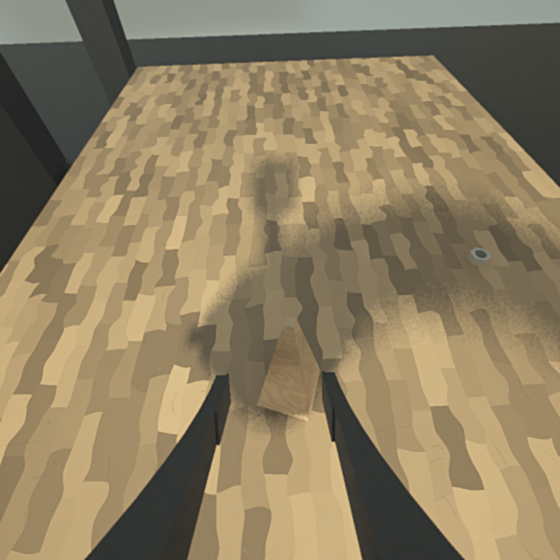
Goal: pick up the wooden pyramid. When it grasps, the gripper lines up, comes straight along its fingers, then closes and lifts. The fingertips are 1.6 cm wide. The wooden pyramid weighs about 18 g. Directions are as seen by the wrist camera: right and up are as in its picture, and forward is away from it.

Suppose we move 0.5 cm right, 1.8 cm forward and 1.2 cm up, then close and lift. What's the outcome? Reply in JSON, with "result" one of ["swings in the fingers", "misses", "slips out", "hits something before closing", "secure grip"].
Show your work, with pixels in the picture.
Open fingertips: (245, 355) and (327, 352)
Their height above the table: 3.1 cm
Way in: clear.
The fingers overlap it by 2.7 cm from their tips.
Width at the pads: 2.5 cm
Once gripped, the pads press on it about 15° from head-on.
Weight: about 18 g
Center of mass: (289, 373)
The pads can hold that.
Answer: {"result": "secure grip"}
